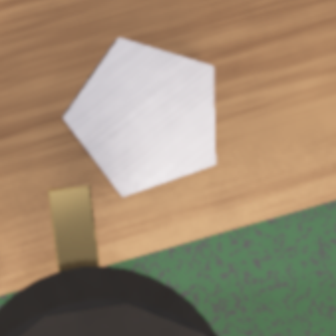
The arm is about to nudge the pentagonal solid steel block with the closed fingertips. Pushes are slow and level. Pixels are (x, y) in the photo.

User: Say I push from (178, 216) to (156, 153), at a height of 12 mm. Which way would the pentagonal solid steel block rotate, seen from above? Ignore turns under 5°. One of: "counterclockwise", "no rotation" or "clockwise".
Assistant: no rotation
